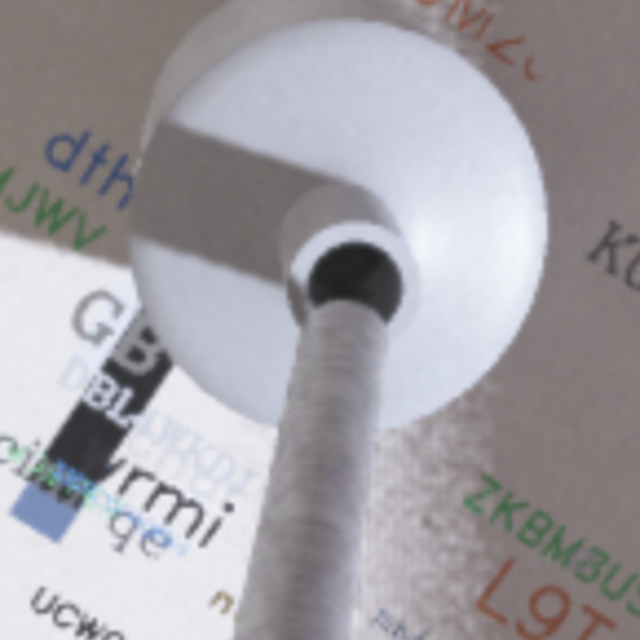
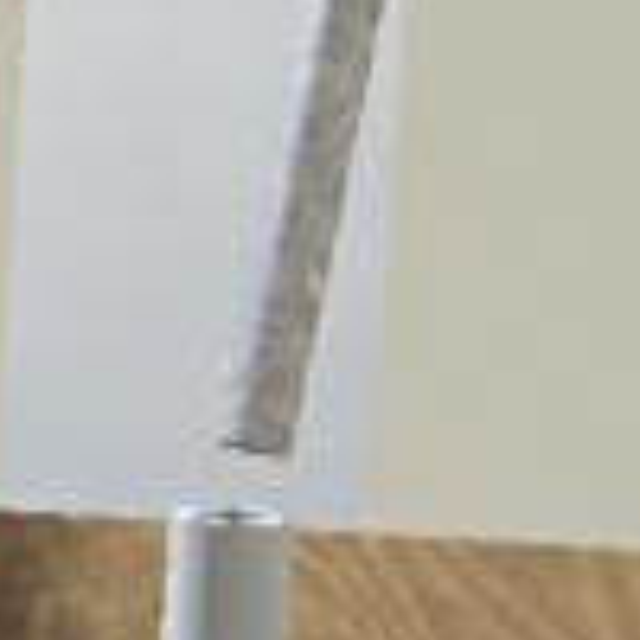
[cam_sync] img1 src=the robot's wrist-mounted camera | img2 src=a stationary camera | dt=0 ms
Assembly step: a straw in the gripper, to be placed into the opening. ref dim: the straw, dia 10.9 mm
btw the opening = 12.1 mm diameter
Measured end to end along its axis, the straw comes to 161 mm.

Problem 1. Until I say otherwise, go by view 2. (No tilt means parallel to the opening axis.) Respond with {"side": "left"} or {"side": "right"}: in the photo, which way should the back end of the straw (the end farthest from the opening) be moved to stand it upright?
{"side": "left"}
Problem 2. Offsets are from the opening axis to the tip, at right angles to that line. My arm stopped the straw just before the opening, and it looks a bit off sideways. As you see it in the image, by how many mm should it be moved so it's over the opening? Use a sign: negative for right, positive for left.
+1.8 mm
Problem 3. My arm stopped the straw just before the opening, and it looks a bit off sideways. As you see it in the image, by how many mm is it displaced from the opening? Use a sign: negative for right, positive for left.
-1.8 mm
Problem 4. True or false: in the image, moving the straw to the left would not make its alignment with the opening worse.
True
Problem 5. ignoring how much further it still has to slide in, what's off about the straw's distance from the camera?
it's too far
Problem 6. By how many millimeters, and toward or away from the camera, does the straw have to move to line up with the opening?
4.6 mm toward the camera.
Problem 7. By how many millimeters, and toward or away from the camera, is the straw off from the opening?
4.6 mm away from the camera.
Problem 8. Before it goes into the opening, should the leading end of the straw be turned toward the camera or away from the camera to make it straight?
away
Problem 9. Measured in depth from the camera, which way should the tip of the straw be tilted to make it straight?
Away from the camera
